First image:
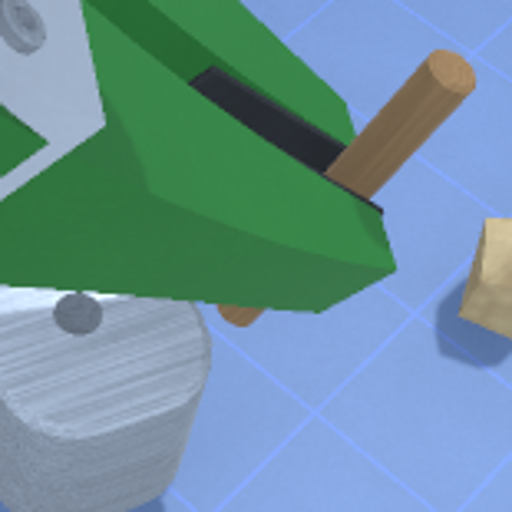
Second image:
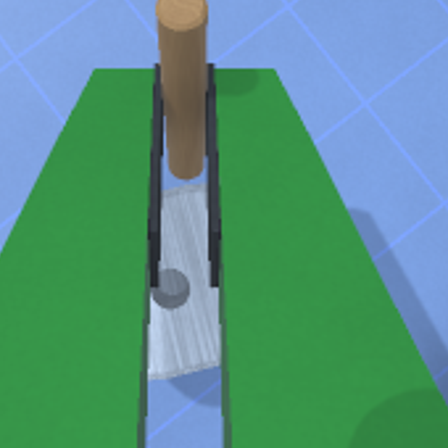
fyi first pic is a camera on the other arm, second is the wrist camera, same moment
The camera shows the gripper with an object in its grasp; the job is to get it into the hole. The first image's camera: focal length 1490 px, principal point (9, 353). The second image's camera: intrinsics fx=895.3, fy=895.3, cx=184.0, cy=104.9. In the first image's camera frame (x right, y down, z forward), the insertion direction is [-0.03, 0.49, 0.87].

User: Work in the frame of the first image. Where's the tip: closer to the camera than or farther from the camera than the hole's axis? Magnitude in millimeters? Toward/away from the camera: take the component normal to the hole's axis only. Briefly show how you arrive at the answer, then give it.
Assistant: Tip at (234, 309), hole at (78, 313)
Gap along the axis ≈ 1.4 mm
Pushed straight in, it lands at (232, 315)
Its miss has a component of 32.1 px farther from the camera
Scale that way ≈ 7.23 px/mm
Offset = 32.1 / 7.23 = 4.4 mm
Answer: 4.4 mm farther
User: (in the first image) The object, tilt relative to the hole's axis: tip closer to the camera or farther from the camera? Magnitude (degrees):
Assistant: 8° closer
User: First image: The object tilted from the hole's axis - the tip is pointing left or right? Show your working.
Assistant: Tip at (234, 309)
30 mm back along its center line: (376, 153)
If it were straight, that would be at (283, 154)
The difference has a component of 94.3 px right
At about 10.06 px/mm, that's 94.3 / 10.06 = 9.4 mm
Its tail end leans asin(9.4 / 30) = 18° that way, so its tip points left
Answer: left
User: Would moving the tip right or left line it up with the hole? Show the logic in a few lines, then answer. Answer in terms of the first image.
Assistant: Tip at (234, 309), hole at (78, 313)
Gap along the axis ≈ 1.4 mm
Pushed straight in, it lands at (232, 315)
Its miss has a component of 150.5 px right
Scale that way ≈ 8.52 px/mm
Offset = 150.5 / 8.52 = 17.7 mm
Answer: left
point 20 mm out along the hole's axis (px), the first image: (91, 216)
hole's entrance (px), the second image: (170, 288)
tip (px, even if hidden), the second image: (186, 164)
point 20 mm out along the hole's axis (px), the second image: (167, 305)
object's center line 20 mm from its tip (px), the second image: (184, 104)
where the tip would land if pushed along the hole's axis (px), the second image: (186, 164)
